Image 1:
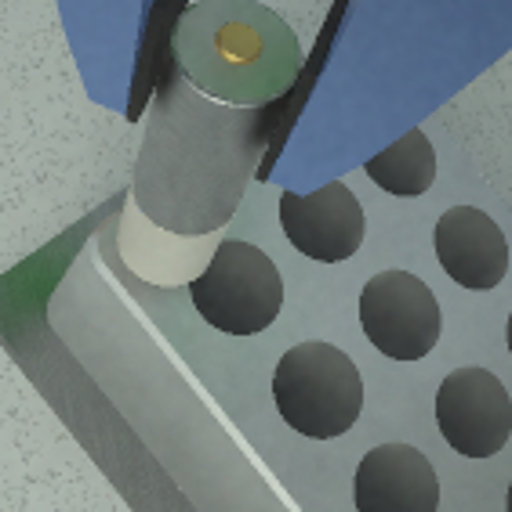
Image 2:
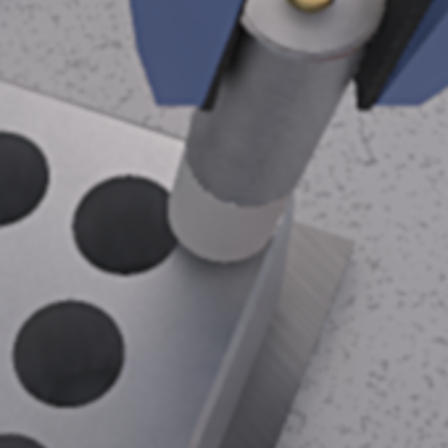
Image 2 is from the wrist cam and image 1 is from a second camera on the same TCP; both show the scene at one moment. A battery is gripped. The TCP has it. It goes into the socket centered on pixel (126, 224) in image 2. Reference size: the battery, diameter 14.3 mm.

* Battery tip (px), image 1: (165, 241)
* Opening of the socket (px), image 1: (236, 286)
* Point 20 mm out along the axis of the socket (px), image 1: (289, 241)
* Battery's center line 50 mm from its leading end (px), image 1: (237, 47)
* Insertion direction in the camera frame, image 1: [-0.13, 0.27, 0.95]
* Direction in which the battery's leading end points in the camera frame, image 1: [0.00, 0.34, 0.94]
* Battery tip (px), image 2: (221, 212)
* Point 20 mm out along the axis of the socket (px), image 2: (115, 158)
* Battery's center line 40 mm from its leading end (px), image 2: (285, 49)
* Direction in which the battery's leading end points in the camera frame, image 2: [0.00, 0.34, 0.94]
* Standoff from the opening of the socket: 2.0 mm
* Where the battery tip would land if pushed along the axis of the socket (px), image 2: (221, 218)
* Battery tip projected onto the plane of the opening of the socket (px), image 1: (161, 246)
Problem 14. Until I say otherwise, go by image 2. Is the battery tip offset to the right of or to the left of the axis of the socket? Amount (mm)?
Right, 12.7 mm
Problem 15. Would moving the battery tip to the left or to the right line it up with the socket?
Left
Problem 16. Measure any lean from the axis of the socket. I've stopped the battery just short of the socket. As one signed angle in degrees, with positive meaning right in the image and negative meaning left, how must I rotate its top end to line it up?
-9°
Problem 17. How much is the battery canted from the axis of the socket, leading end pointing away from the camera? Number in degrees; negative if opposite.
0
